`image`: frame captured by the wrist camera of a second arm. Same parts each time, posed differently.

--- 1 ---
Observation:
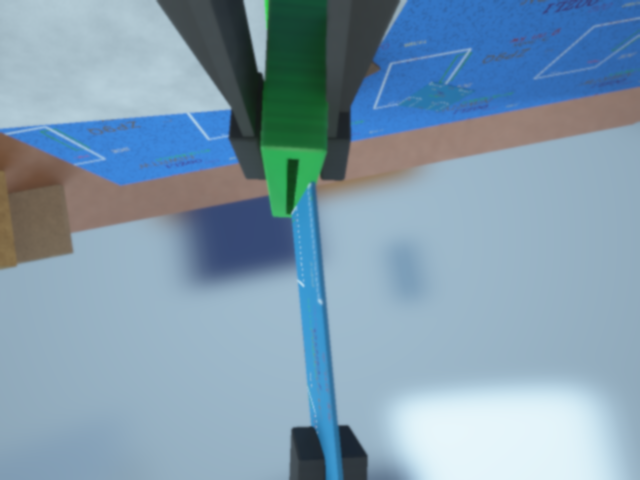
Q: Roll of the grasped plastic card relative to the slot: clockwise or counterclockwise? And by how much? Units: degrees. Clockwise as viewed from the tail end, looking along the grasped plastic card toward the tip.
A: Clockwise, 2°
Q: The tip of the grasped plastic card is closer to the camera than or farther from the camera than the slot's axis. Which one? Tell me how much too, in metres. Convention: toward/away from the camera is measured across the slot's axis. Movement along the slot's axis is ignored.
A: Closer, 0.0036 m

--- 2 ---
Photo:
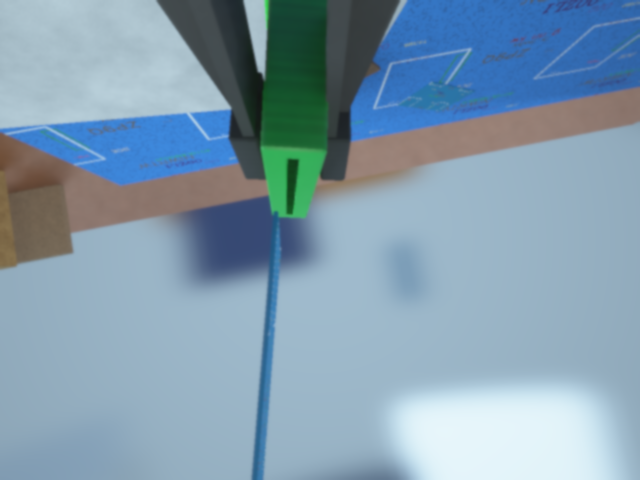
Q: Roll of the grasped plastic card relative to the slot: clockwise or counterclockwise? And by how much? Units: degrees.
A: 0°
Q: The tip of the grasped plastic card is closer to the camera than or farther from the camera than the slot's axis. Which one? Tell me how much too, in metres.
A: Closer, 0.0013 m

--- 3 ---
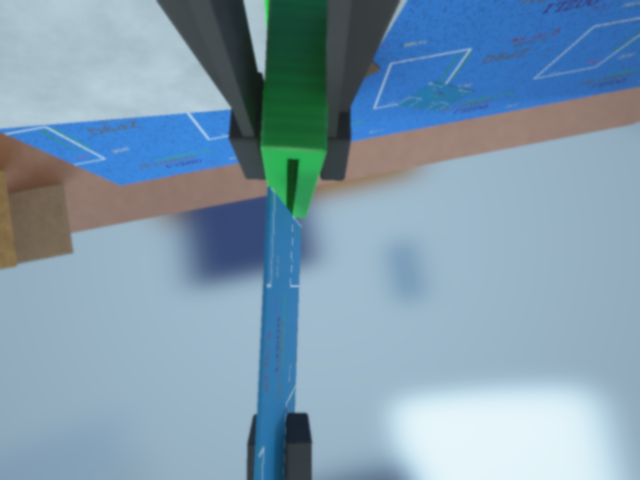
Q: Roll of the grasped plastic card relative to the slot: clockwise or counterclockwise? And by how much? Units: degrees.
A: Counterclockwise, 10°
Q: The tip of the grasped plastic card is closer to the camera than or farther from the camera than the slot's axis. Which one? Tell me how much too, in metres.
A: Farther, 0.0119 m

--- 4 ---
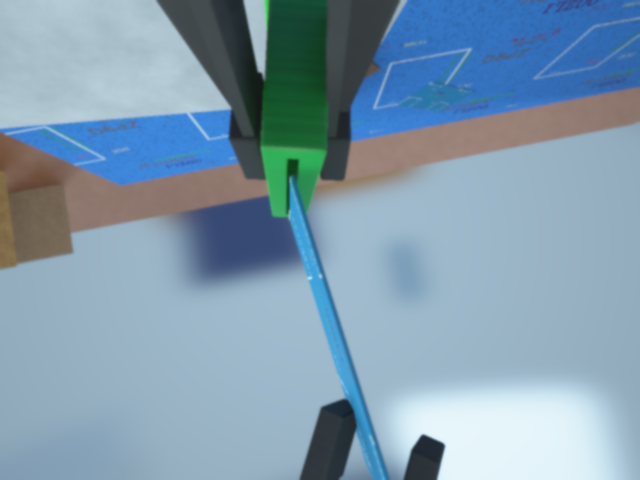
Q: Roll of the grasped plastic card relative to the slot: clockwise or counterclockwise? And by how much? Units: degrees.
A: Counterclockwise, 1°
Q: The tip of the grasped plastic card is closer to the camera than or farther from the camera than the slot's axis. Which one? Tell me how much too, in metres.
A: Farther, 0.0067 m

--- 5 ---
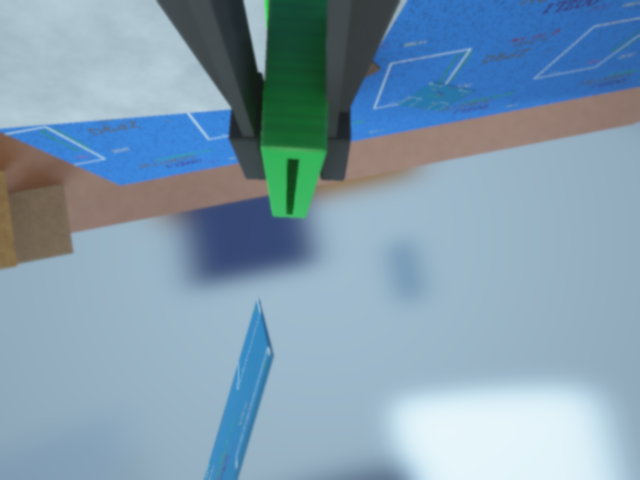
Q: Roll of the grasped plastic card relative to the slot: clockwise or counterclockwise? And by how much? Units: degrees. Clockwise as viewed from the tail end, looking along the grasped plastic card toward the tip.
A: Clockwise, 8°
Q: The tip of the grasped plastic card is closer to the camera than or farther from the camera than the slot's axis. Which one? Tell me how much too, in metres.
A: Farther, 0.0031 m

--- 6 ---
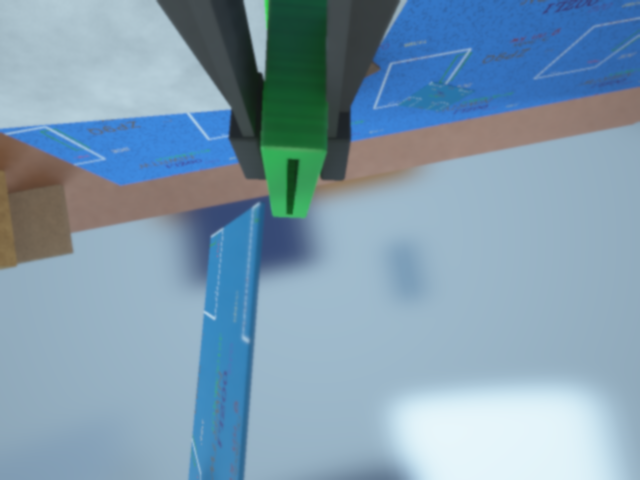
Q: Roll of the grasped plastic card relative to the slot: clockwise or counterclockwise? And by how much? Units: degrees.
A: Clockwise, 19°
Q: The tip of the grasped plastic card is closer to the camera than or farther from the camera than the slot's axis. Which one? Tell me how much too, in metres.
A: Closer, 0.0097 m
